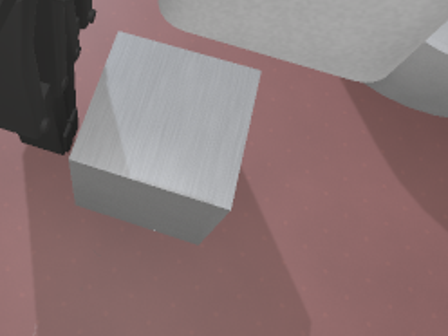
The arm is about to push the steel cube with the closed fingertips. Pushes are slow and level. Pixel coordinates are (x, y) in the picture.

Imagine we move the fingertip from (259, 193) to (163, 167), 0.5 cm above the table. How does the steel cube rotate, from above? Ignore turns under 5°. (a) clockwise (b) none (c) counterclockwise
b
